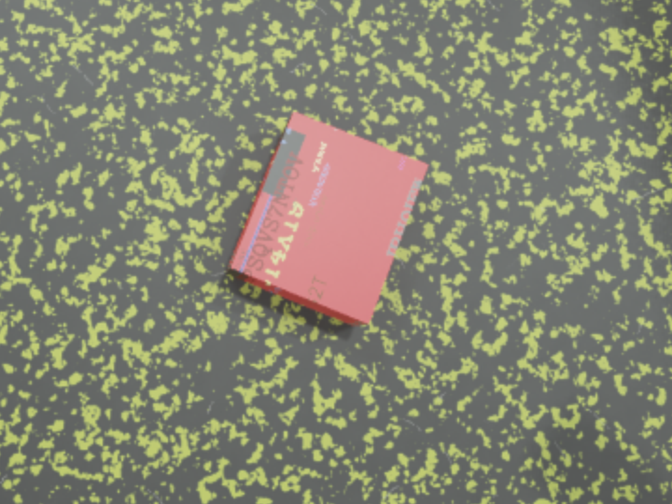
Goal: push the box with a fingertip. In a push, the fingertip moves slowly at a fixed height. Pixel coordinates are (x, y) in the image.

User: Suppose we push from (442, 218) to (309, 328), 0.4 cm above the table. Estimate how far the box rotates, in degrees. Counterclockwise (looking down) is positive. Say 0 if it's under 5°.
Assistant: -25
